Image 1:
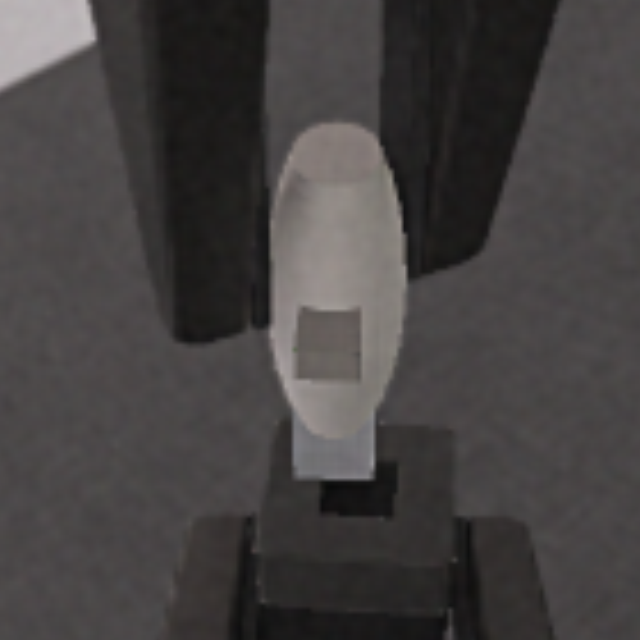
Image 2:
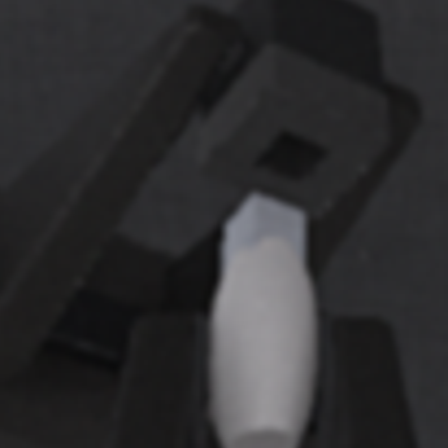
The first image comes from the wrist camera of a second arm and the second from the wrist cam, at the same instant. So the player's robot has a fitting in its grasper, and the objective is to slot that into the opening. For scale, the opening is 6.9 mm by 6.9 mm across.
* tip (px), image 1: (335, 452)
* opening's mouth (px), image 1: (359, 486)
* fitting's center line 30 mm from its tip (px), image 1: (336, 169)
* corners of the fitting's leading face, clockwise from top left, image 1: (300, 423), (376, 427), (372, 482), (294, 478)
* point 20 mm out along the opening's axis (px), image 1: (362, 327)
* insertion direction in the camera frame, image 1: [-0.02, 0.88, 0.47]
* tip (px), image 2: (264, 218)
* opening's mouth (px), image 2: (293, 158)
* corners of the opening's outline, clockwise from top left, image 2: (284, 130), (332, 151), (301, 184), (254, 164)
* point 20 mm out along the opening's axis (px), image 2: (294, 288)
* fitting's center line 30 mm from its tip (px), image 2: (261, 436)
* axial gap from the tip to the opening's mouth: 8.1 mm
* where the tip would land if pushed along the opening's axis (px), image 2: (265, 168)
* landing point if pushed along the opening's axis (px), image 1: (336, 512)
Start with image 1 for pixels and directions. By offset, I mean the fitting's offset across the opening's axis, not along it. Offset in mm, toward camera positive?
3.2 mm
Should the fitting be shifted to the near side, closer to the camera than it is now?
No
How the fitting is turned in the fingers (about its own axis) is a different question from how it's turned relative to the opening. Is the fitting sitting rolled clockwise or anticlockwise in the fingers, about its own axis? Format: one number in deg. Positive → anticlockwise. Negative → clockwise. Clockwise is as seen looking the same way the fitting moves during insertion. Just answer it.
-30
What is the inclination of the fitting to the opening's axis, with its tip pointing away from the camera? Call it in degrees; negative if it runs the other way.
0
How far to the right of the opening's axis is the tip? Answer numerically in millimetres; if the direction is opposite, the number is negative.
-2.1
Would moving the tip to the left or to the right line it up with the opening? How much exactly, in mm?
right, 2.1 mm
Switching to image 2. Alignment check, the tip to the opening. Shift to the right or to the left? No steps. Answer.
right
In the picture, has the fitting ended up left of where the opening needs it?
Yes
